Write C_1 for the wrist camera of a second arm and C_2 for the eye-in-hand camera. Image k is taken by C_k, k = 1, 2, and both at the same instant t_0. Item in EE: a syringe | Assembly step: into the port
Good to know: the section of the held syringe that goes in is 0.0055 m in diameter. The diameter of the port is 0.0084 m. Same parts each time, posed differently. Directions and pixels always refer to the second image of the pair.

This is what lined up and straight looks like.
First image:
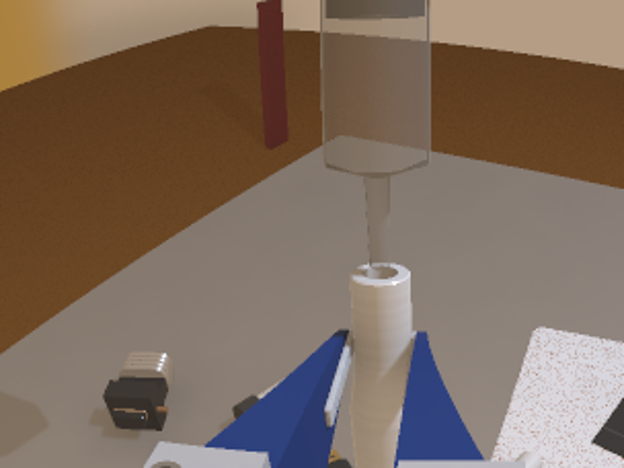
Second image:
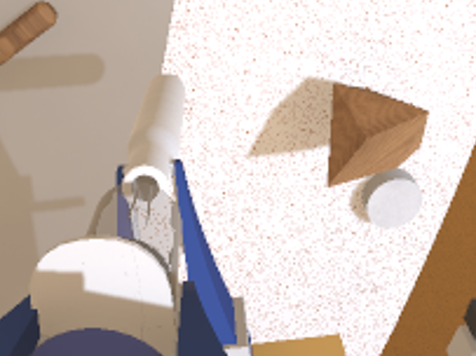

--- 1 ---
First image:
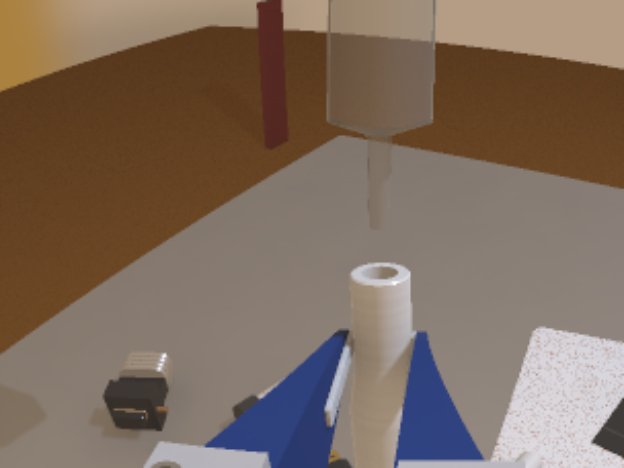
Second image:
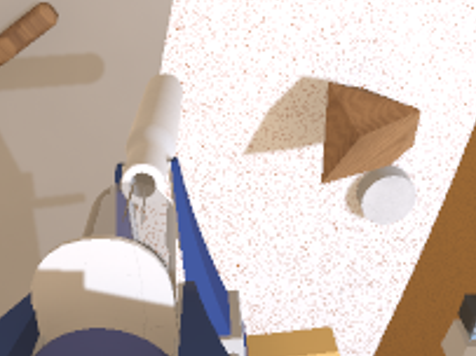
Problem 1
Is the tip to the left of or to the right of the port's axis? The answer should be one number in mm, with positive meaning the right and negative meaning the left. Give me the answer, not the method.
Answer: -1.0

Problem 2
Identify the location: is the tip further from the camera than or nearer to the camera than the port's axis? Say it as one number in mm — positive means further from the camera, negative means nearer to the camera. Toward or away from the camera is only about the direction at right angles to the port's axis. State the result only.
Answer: -2.2

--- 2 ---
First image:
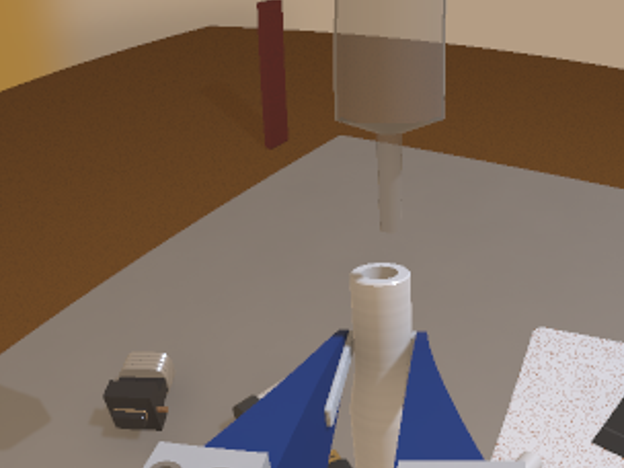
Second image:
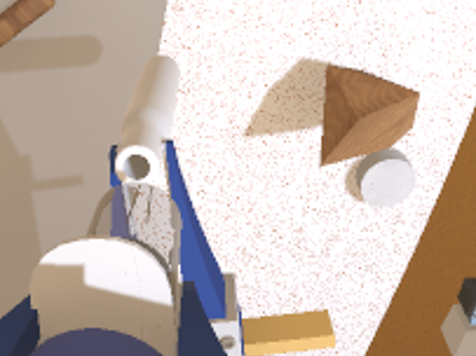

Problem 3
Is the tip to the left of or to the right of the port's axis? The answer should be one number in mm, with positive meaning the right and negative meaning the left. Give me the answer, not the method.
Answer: 3.9

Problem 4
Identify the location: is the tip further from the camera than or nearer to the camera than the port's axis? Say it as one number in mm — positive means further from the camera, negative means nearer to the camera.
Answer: 1.9
